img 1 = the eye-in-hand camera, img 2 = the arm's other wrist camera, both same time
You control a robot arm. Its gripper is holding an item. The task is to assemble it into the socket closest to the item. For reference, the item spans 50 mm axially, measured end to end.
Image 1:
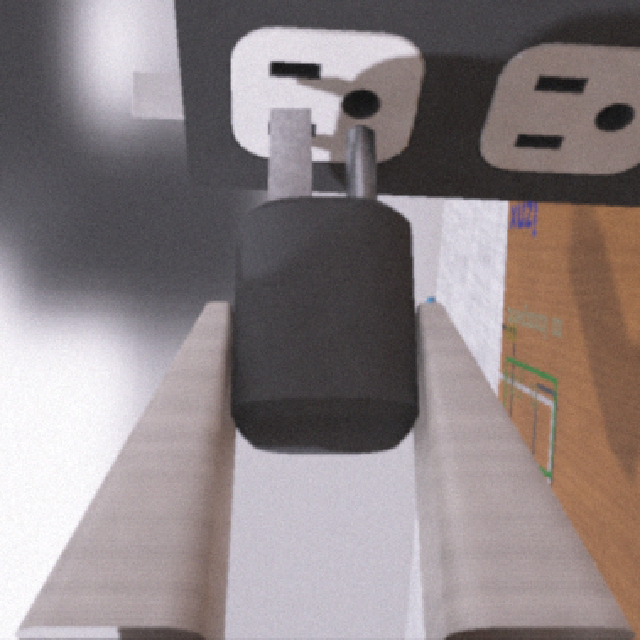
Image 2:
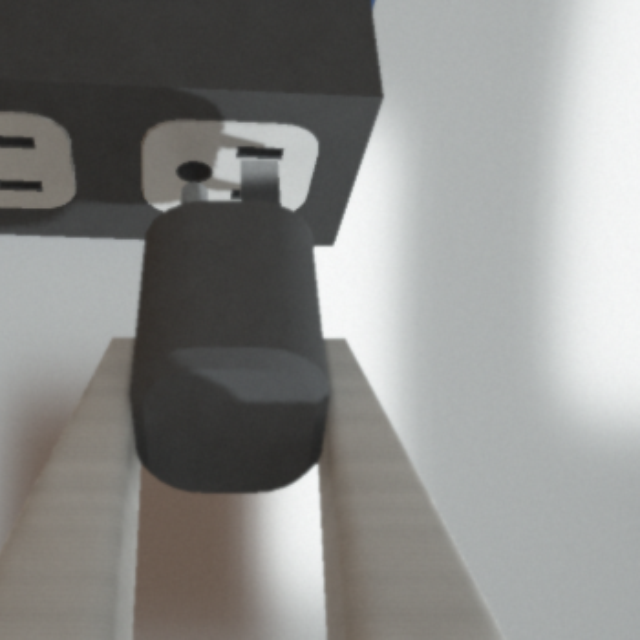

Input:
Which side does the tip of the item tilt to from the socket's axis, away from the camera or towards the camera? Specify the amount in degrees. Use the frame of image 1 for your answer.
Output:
14.3 degrees towards

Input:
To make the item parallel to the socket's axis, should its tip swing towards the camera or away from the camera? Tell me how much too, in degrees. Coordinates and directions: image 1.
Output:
14.3 degrees away

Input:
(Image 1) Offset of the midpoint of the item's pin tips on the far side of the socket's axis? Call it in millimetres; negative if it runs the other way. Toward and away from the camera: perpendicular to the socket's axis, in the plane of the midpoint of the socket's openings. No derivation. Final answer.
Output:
1.6

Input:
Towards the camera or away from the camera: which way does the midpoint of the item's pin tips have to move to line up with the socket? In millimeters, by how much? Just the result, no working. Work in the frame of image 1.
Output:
1.6 mm towards

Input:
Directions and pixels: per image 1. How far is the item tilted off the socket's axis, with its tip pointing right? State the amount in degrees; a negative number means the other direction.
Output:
-0.1
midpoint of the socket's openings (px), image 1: (325, 102)
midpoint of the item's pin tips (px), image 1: (324, 131)
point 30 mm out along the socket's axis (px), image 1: (325, 248)
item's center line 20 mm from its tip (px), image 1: (324, 245)
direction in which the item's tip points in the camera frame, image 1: [0.00, -0.94, 0.34]
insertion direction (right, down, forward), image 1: [0.00, -0.83, 0.56]
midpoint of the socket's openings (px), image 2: (227, 173)
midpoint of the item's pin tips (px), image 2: (228, 190)
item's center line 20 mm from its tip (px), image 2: (228, 274)
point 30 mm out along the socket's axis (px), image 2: (227, 325)
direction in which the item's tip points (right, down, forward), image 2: [0.00, -0.67, 0.74]
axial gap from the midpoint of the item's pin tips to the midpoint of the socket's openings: 4.9 mm
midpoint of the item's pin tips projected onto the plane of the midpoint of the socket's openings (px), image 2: (228, 168)
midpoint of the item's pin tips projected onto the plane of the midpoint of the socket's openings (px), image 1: (324, 109)

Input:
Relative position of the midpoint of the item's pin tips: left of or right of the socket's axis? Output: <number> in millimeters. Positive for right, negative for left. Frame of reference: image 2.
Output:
0.2

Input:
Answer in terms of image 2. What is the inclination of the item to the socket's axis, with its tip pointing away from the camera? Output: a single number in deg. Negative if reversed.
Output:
14.3

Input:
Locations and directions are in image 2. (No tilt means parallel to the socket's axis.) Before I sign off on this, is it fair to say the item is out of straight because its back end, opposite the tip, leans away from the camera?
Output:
No
